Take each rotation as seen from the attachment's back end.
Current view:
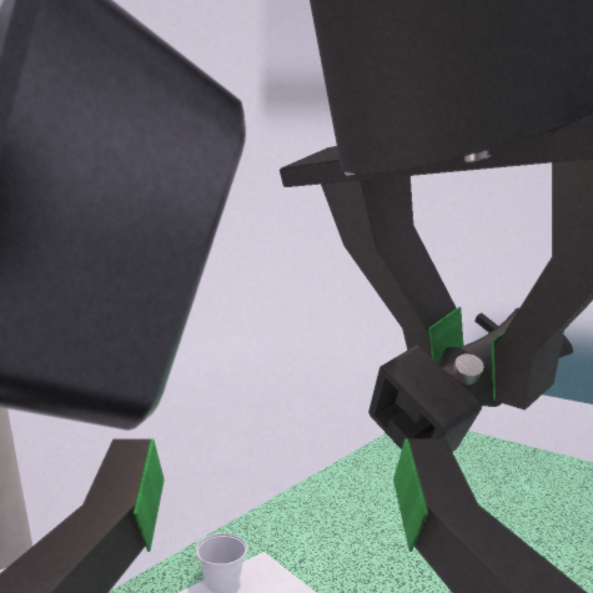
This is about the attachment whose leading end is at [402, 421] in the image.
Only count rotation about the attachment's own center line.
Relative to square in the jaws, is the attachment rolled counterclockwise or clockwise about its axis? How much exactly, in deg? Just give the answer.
Counterclockwise, 27.5 degrees
